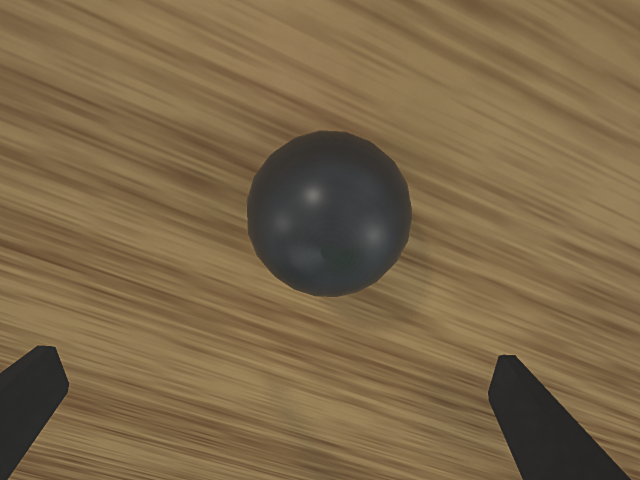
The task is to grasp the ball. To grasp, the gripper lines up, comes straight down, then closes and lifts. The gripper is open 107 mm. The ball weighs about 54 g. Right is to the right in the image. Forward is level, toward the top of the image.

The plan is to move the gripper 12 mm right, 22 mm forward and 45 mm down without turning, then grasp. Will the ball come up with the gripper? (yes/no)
yes

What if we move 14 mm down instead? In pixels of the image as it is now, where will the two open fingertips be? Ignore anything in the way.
(93, 330) and (473, 337)

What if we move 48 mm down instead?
(145, 268) and (439, 274)
